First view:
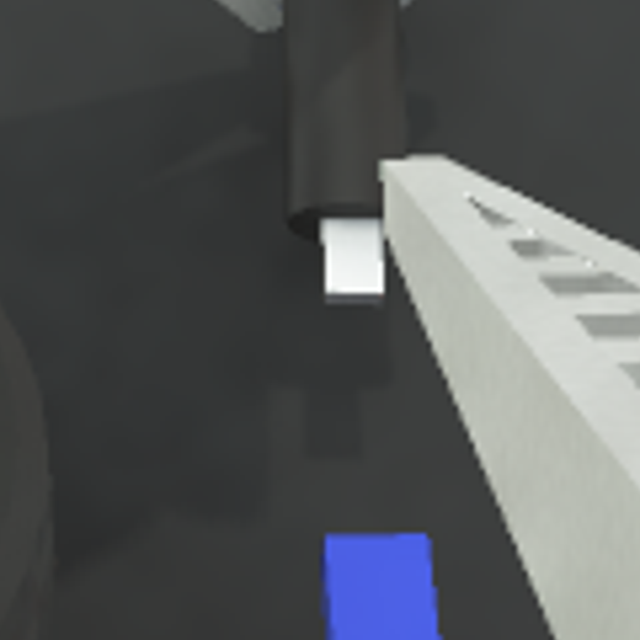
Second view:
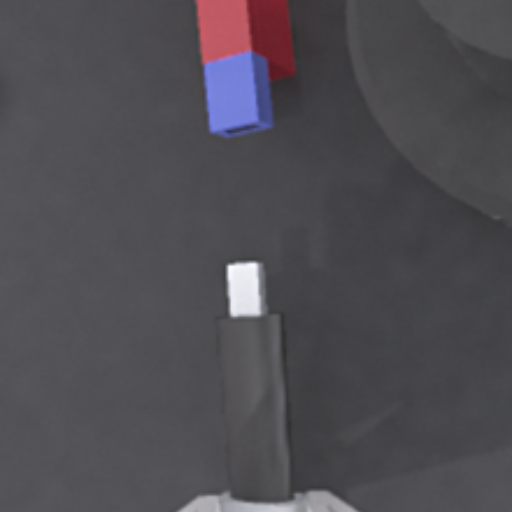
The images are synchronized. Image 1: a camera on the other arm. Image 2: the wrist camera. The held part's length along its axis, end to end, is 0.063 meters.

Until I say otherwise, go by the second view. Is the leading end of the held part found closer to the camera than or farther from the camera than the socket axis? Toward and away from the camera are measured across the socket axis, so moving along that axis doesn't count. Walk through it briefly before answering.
The second view: tip at [245, 264], socket at [242, 129]
The first view: tip at [353, 298], socket at [372, 549]
Let g be the gap along the axis, d the offset away from the second view's camera, and s the offset to the right in the second view
s ≈ -1.8 mm
In the second view it looks 22.5 mm out along the axis: 0.97 g + 0.25 d = 22.5
In the first view it looks 23.5 mm out along the axis: 0.9 g - 0.4 d - 0.15 s = 23.5
Solving: g = 24.2 mm, d = -3.7 mm
Final answer: closer
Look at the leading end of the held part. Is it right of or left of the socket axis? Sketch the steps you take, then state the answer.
Tip at [245, 264], socket at [242, 129]
Gap along the axis ≈ 24.1 mm
Pushed straight in, it lands at [231, 125]
Its miss has a component of 10.5 px left
Scale that way ≈ 5.92 px/mm
Offset = 10.5 / 5.92 = 1.8 mm
Final answer: left
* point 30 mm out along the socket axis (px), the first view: [346, 269]
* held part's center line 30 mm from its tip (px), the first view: [342, 56]
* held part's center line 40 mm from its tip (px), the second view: [261, 496]
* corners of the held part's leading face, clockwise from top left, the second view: [227, 265], [256, 262], [262, 262], [234, 265]
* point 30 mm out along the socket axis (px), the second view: [259, 298]
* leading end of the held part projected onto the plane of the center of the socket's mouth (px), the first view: [376, 529]
